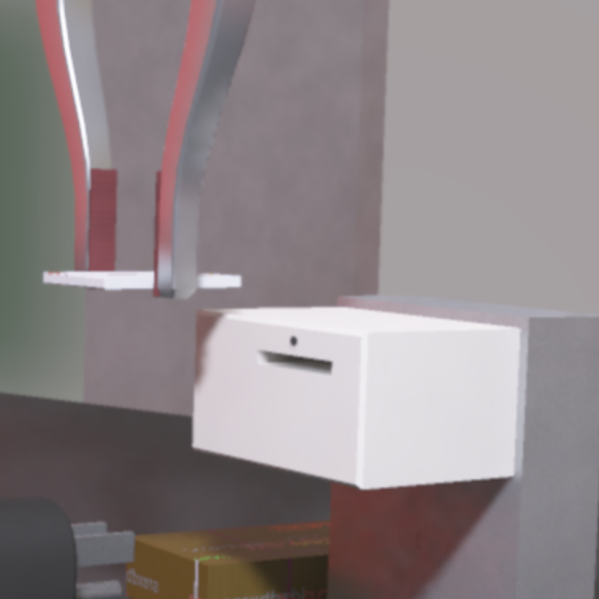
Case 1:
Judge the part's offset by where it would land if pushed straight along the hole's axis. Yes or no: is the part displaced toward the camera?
No

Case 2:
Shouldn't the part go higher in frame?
No

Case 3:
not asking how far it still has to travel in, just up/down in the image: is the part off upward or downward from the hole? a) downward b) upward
b
